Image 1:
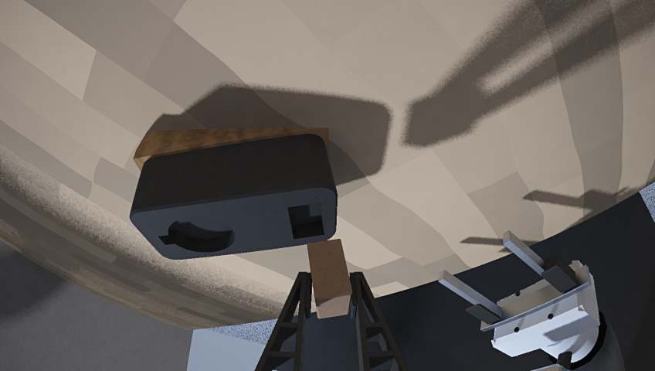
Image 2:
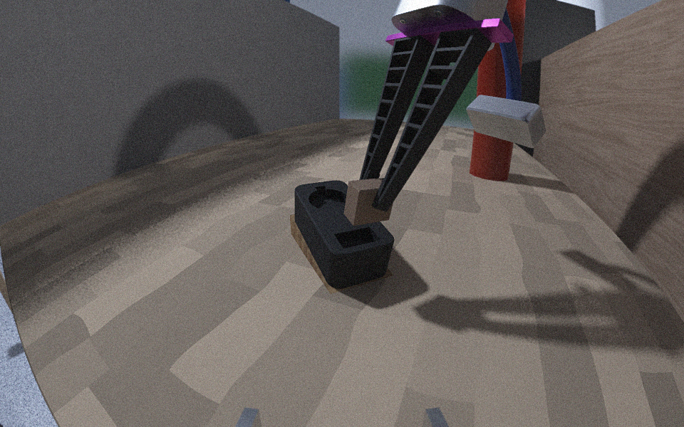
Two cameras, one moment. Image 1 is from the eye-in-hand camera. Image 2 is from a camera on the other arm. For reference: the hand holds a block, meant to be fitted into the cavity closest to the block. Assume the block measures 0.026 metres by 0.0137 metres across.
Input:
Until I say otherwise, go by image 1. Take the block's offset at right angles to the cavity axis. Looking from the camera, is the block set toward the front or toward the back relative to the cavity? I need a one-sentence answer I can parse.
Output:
It is set toward the front.
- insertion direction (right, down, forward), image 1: [-0.17, -0.76, 0.62]
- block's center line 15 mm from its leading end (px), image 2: (370, 197)
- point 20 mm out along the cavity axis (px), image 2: (361, 213)
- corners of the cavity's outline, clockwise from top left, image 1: (287, 207), (323, 202), (324, 234), (293, 239)
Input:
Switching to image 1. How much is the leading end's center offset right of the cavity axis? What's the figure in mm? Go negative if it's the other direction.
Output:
4.8
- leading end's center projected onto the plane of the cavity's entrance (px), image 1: (317, 219)
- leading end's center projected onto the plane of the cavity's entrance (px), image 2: (362, 240)
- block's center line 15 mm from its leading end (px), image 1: (329, 286)
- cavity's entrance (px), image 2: (357, 237)
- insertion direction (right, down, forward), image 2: [-0.09, 0.83, 0.56]
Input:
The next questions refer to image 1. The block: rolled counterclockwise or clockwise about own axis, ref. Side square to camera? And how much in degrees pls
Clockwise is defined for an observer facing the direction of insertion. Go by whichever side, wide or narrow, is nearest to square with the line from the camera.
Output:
clockwise, 4 degrees
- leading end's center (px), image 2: (366, 217)
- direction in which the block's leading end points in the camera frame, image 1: [-0.16, -0.74, 0.66]
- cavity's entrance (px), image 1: (307, 222)
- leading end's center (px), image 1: (324, 255)
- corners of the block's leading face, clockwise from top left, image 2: (345, 215), (377, 210), (387, 220), (353, 225)
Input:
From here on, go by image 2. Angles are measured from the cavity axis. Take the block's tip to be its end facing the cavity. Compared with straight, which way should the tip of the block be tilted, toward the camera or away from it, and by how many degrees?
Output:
Away from the camera, 2°
